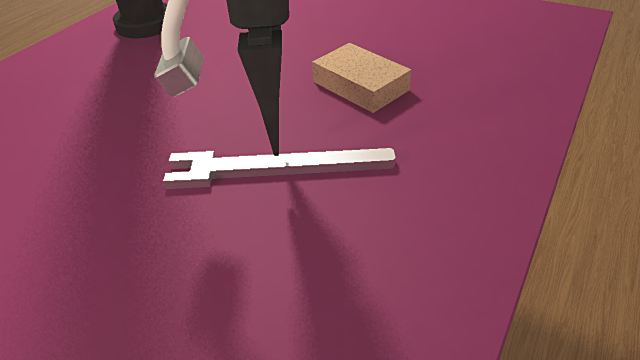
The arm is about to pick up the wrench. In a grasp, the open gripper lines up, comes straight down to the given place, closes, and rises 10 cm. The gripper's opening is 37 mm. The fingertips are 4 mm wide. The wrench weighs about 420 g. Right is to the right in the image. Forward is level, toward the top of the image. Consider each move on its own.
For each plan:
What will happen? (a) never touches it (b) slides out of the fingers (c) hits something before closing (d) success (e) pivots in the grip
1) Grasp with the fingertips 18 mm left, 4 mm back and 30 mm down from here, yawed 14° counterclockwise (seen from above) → d
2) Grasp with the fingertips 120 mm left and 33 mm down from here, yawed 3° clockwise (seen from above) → a
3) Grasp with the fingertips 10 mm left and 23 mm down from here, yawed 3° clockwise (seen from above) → a
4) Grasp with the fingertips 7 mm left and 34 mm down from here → d
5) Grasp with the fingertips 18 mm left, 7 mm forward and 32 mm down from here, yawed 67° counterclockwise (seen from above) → c
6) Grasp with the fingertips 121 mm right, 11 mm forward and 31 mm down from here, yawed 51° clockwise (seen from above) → c
